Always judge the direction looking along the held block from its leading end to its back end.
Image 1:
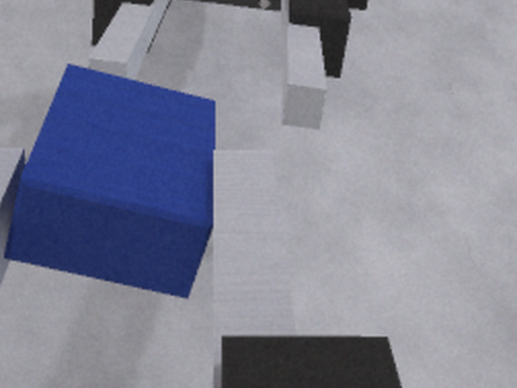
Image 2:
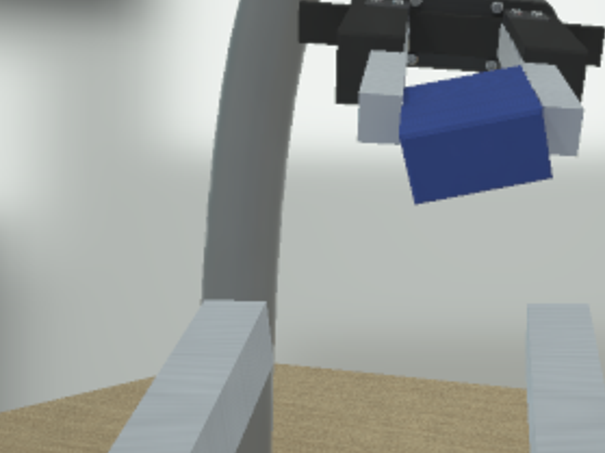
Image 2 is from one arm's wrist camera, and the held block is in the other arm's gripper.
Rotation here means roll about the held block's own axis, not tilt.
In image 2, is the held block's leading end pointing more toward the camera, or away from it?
Toward
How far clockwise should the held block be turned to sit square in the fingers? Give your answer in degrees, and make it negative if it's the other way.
15
